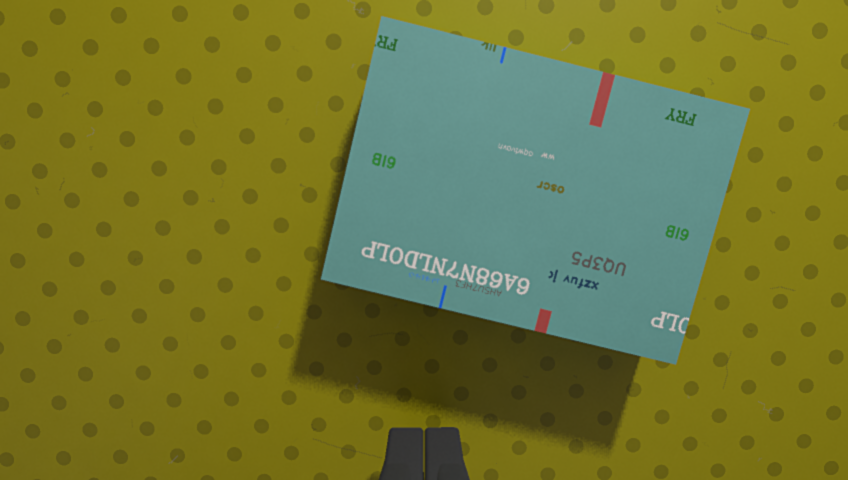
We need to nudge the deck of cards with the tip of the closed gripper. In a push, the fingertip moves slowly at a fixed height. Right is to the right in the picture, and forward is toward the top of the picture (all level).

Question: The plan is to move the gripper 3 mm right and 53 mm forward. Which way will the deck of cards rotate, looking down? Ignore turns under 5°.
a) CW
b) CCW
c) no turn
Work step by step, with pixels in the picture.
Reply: The push goes from (424, 449) to (435, 240).
In the picture, it goes mostly up.
The center of mass is at (525, 195).
The push's line passes left of the center of mass.
Pushing up, left of the center of mass, turns it clockwise.
Answer: a

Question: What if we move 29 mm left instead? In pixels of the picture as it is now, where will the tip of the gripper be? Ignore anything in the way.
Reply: (310, 450)
